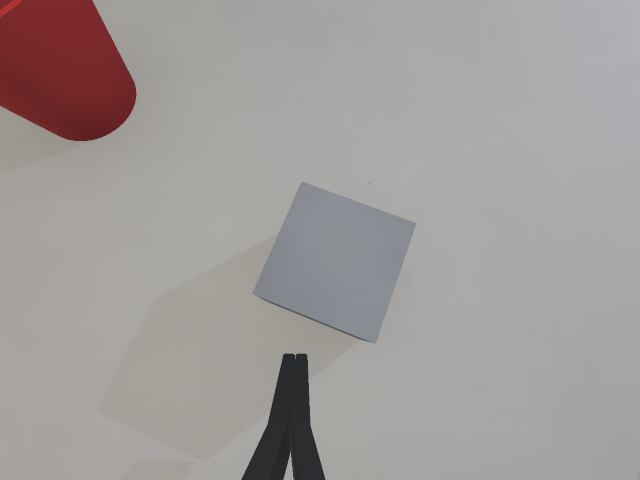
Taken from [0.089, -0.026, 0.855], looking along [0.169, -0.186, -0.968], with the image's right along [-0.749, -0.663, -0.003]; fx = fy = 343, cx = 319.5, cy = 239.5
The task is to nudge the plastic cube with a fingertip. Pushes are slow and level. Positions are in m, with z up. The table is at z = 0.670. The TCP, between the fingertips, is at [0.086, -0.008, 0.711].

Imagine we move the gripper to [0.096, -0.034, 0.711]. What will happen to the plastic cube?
It slides along with almost no turn.

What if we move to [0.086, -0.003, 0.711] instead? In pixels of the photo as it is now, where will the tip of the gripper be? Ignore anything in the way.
[287, 379]

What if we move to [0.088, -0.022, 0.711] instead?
[316, 339]
